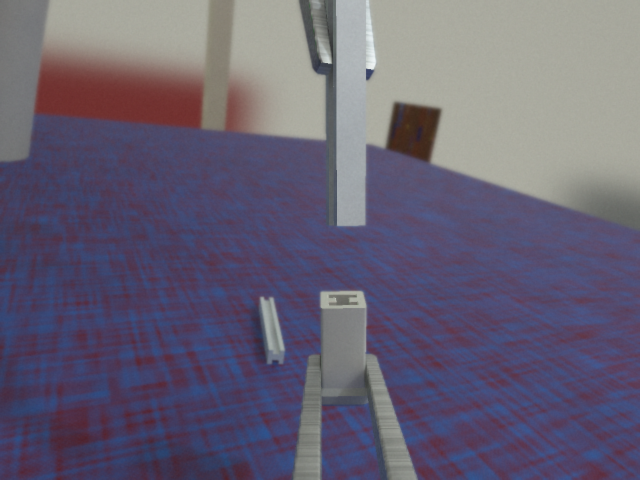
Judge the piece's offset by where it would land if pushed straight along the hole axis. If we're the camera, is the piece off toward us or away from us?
toward us
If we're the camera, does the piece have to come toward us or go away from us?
away from us
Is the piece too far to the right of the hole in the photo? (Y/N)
Y
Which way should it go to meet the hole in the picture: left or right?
Left
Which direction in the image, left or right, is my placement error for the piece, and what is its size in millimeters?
Right, 1 mm
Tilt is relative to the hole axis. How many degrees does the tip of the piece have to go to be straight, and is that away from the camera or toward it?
12°, away from the camera
